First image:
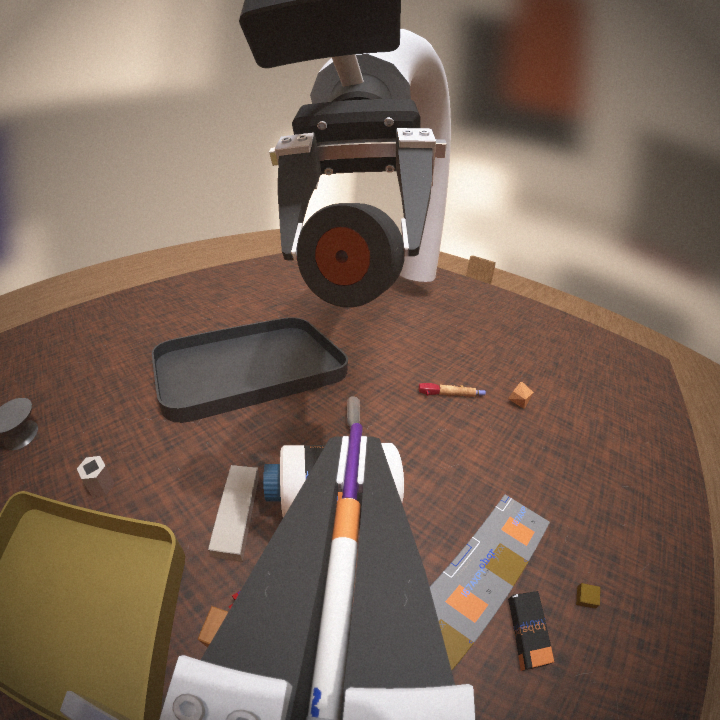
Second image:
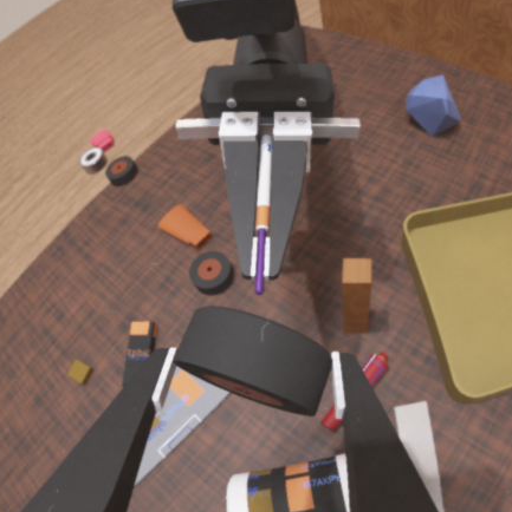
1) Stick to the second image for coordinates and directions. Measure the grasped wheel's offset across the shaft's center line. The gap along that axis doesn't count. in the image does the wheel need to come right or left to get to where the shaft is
left

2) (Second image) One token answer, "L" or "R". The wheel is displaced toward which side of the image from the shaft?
R

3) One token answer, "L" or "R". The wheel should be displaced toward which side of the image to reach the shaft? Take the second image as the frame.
L

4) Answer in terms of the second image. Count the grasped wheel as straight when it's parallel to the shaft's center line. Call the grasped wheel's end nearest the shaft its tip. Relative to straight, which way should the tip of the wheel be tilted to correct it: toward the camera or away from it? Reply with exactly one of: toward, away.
away

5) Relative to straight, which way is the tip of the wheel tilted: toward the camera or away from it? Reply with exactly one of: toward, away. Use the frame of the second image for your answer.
toward

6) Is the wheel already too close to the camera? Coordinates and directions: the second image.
Yes

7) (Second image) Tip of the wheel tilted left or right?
Right
